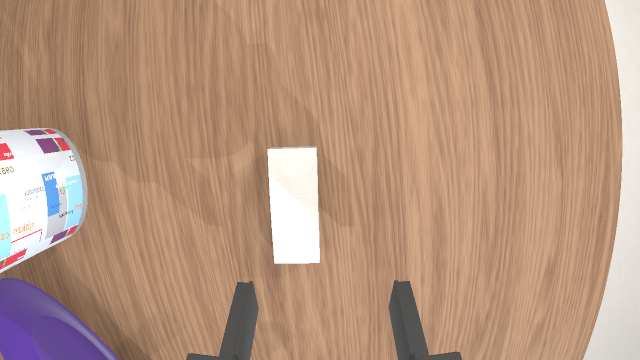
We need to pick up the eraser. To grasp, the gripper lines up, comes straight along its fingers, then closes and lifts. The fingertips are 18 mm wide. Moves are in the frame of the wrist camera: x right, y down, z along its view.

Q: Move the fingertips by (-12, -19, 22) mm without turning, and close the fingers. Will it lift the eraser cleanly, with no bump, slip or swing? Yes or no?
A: Yes

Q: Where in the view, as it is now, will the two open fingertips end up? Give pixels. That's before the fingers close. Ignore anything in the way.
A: (240, 242) and (359, 242)

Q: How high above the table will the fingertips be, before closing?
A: 8 mm
